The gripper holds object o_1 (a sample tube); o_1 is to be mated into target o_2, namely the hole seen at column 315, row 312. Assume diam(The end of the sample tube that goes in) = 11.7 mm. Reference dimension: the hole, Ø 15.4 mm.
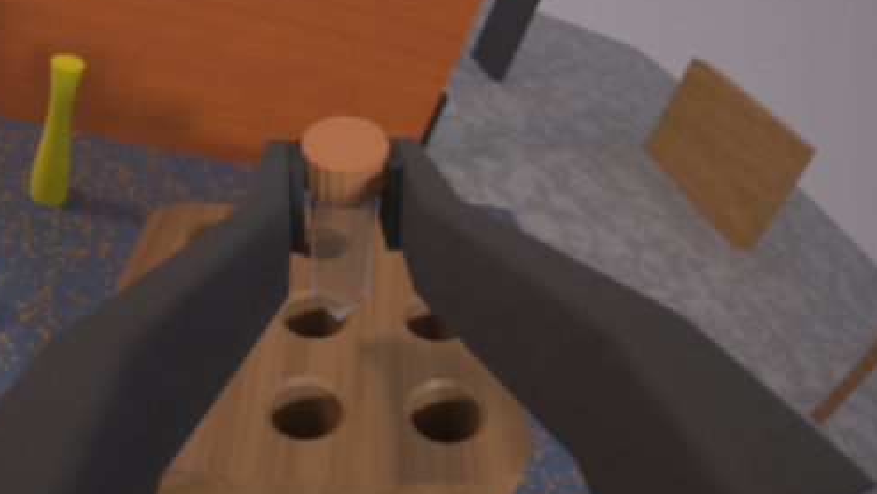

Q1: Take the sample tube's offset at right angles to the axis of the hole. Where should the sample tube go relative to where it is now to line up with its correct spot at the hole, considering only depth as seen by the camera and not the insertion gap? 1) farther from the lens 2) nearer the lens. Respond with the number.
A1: 1
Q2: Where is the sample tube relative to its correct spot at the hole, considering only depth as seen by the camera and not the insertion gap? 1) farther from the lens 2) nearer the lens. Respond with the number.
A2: 2
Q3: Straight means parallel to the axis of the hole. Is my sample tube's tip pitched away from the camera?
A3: Yes.
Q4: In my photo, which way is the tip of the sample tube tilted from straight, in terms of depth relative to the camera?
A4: Away from the camera
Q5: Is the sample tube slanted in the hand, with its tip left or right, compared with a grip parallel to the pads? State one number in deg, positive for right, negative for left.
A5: 0
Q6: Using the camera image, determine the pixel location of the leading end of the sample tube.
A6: (338, 313)
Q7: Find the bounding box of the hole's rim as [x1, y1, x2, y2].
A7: [283, 291, 346, 334]
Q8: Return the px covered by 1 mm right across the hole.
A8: 4.1
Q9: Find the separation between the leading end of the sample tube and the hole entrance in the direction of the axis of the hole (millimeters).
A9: 10.6 mm
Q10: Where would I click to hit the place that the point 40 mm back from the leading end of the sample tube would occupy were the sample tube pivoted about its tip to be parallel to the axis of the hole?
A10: (344, 157)
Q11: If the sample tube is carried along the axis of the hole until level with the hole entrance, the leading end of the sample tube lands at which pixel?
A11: (337, 346)
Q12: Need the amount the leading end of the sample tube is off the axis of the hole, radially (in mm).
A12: 12.5 mm
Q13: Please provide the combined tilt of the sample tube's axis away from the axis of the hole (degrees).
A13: 12 degrees
